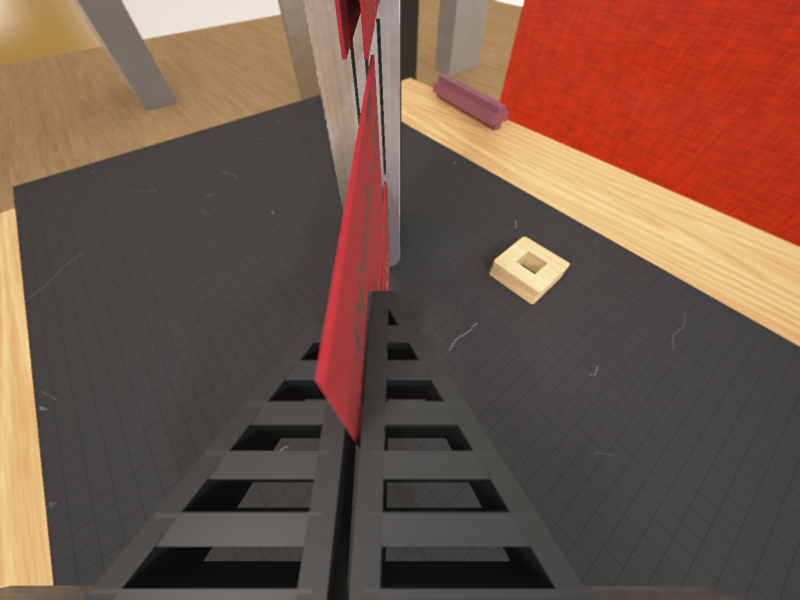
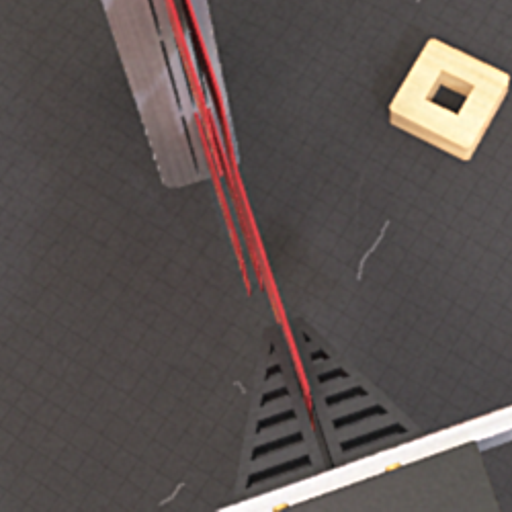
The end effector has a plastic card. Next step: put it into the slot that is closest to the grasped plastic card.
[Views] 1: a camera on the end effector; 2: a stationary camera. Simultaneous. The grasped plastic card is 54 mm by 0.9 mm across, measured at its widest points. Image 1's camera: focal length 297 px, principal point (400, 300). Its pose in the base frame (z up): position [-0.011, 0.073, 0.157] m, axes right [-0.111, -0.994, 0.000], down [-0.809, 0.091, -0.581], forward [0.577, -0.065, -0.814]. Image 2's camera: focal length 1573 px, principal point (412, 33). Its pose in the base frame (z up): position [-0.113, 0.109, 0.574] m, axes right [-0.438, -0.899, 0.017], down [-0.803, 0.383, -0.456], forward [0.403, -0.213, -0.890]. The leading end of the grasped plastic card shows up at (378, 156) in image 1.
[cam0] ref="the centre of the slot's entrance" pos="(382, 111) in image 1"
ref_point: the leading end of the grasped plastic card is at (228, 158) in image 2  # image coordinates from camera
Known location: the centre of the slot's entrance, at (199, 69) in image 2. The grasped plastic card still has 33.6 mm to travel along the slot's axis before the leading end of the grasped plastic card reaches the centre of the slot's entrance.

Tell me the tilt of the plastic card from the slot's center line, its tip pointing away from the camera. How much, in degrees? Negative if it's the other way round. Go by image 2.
0.0

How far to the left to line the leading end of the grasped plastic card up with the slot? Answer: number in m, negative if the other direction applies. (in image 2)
0.0001

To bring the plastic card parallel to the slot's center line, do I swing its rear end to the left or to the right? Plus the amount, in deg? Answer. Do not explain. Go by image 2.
0.0°
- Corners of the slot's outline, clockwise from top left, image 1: (376, 22), (380, 22), (386, 172), (383, 172)
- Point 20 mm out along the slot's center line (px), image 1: (380, 136)
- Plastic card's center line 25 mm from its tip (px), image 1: (375, 204)
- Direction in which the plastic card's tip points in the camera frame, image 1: [0.00, -0.81, 0.58]
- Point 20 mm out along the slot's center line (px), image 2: (216, 122)
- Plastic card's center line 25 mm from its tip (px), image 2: (251, 228)
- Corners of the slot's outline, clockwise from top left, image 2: (188, 34), (192, 33), (209, 102), (205, 103)
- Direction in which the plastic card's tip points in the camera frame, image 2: [-0.33, -0.84, 0.42]
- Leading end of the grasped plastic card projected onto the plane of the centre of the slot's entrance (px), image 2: (199, 69)
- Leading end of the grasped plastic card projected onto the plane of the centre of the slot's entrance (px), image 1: (382, 111)
